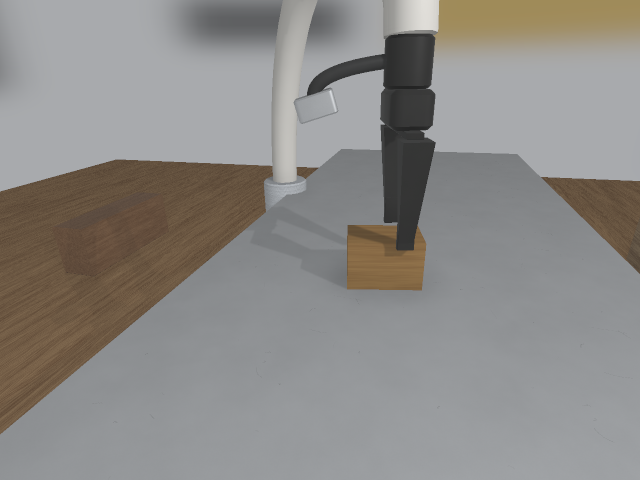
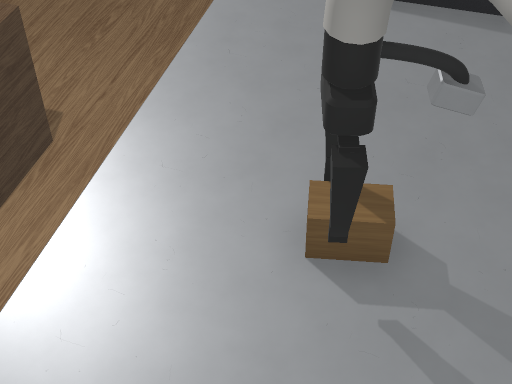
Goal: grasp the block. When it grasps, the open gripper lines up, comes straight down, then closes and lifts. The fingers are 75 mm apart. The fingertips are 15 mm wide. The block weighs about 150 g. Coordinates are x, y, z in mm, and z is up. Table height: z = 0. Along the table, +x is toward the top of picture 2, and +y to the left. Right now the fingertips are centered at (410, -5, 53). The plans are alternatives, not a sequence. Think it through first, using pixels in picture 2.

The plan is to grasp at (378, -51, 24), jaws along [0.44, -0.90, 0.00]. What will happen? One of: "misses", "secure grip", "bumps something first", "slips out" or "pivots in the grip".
Open fingertips: (349, 266) and (414, 240)
Their height above the table: 24 mm
Way in: clear.
The fingers overlap it by 33 mm from their tips.
They meet a corner or a slope.
That's too steep for friction to hold.
Answer: slips out

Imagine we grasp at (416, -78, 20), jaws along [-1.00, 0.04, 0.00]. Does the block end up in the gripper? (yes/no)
Open fingertips: (408, 255) and (400, 201)
Their height above the table: 20 mm
Way in: clear.
Between the pads: nothing. They close 7 mm to the side of it.
Answer: no

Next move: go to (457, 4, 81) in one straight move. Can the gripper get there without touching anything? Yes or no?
Path of the gripper's tip: (335, 208) to (324, 155)
Height above the table: 53 mm to 81 mm
Nothing is in the way.
Answer: Yes

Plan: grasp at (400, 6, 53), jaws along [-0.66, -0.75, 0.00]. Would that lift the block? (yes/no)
Open fingertips: (294, 198) and (356, 235)
Their height above the table: 53 mm
Way in: clear.
The fingers overlap it by 4 mm from their tips.
They meet a corner or a slope.
That's too steep for friction to hold.
Answer: no

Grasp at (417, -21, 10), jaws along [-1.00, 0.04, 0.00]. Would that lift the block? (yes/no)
Open fingertips: (348, 261) and (345, 207)
Their height above the table: 10 mm
Way in: clear.
The fingers overlap it by 47 mm from their tips.
Width at the pads: 54 mm
Once gripped, the pads press on it head-on.
Weight: about 150 g
Center of mass: (348, 221), 1 mm horizontally from the middle of where it's gripped
The pads can hold that.
Answer: yes
